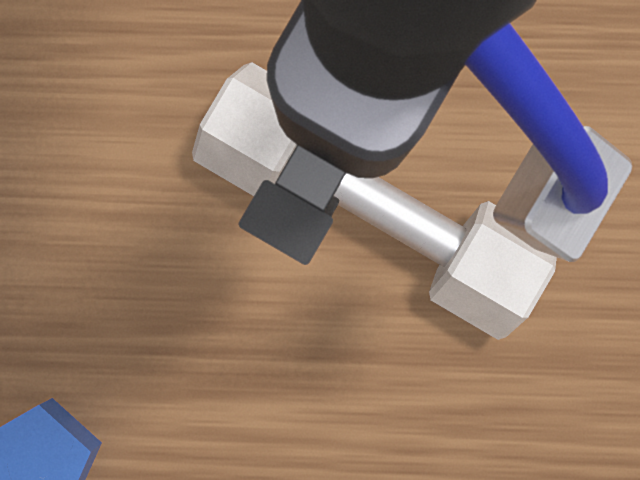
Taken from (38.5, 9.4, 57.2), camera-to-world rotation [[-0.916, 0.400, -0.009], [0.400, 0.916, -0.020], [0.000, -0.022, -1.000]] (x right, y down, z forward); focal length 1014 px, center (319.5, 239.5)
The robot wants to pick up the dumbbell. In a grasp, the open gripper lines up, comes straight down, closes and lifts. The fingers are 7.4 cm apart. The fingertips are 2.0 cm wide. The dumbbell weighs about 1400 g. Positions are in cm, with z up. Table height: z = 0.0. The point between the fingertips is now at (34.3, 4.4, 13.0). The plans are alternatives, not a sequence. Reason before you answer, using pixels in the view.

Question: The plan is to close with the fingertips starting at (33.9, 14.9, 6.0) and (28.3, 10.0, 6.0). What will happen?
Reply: Open fingertips: (447, 325) and (509, 192)
Their height above the table: 6.0 cm
Way in: clear.
Between the pads: nothing. They close 0.6 cm short of it.
Answer: The fingers miss it, and close on air.

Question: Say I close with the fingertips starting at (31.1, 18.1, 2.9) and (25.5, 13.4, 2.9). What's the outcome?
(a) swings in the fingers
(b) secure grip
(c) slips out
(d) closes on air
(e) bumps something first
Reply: Open fingertips: (512, 357) and (572, 233)
Their height above the table: 2.9 cm
Way in: clear.
The fingers overlap it by 2.5 cm from their tips.
They meet a corner or a slope.
That's too steep for friction to hold.
Answer: c
